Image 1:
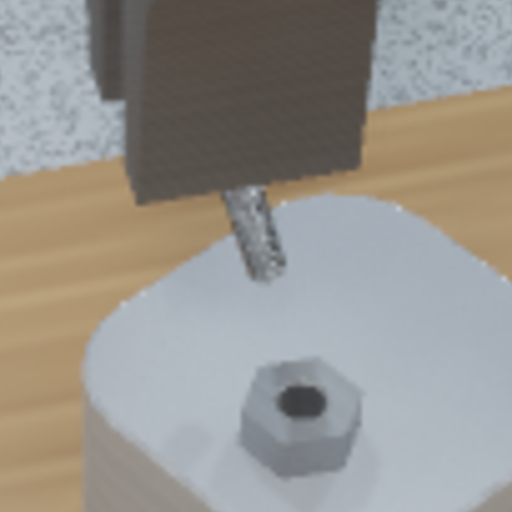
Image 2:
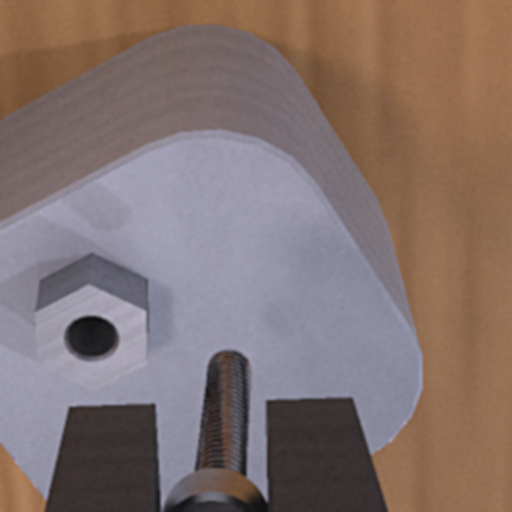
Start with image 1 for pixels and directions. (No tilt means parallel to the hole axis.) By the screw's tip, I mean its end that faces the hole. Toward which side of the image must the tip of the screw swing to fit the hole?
Left
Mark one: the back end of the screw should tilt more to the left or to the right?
right
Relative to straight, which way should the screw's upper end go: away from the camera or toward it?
Its upper end should go away from the camera.
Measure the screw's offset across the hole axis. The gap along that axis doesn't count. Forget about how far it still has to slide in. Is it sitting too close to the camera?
No
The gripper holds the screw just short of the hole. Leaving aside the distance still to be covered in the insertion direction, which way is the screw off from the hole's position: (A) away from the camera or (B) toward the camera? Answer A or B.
A
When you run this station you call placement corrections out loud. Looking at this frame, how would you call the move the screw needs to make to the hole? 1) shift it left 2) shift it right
2
